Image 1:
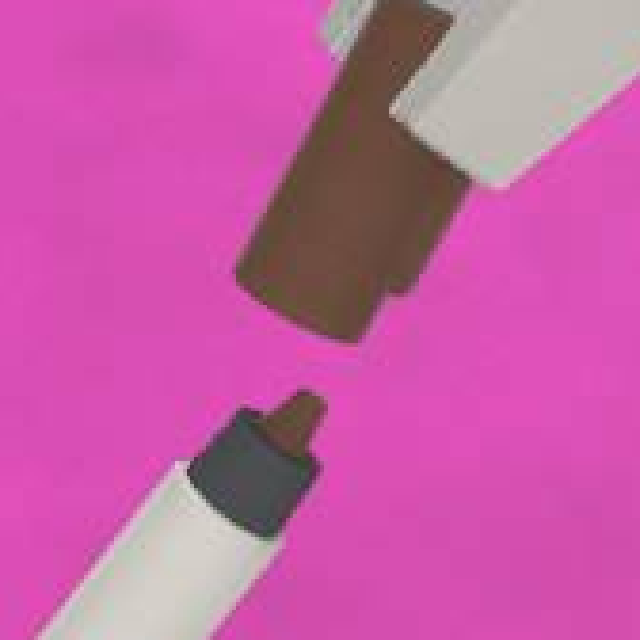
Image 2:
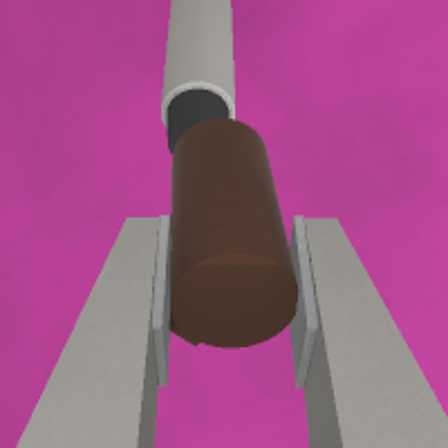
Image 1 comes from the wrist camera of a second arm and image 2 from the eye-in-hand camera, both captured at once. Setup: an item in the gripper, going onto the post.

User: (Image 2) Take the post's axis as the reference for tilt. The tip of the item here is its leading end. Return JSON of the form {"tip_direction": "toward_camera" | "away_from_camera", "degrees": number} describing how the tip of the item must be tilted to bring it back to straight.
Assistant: {"tip_direction": "toward_camera", "degrees": 9.5}
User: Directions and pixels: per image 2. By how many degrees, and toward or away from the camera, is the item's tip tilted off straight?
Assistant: 9.5 degrees, away from the camera.
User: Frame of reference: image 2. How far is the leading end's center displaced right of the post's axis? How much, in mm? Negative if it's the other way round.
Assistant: 5.0
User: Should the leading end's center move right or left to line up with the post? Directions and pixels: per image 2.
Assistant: left
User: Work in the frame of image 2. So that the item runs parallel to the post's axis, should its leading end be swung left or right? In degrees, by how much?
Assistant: right, 2.5 degrees
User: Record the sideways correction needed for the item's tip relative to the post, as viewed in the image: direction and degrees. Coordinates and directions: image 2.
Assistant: Right, 2.5°
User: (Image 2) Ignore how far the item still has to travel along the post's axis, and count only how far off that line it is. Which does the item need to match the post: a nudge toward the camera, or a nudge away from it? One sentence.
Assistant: It needs a nudge away from the camera.
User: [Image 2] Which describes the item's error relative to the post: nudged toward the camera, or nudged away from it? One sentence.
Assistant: It's nudged toward the camera.
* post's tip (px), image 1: [314, 398]
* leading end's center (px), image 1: [297, 306]
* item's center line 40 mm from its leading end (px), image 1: [441, 42]
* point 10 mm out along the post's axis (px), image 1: [360, 341]
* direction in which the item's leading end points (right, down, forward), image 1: [-0.48, 0.84, 0.23]
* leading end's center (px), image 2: [219, 160]
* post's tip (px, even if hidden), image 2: [196, 163]
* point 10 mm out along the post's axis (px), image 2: [195, 193]
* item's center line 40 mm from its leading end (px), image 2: [233, 289]
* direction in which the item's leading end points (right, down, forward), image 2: [-0.02, -0.59, 0.81]
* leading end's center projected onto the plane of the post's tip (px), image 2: [219, 135]
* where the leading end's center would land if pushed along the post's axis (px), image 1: [258, 354]
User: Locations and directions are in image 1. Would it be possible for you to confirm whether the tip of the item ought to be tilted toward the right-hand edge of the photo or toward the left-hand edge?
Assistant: It ought to be tilted toward the left-hand edge.
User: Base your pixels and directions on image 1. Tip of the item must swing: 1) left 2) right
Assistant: 1
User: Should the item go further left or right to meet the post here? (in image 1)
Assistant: right
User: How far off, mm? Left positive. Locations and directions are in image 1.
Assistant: 9.6 mm
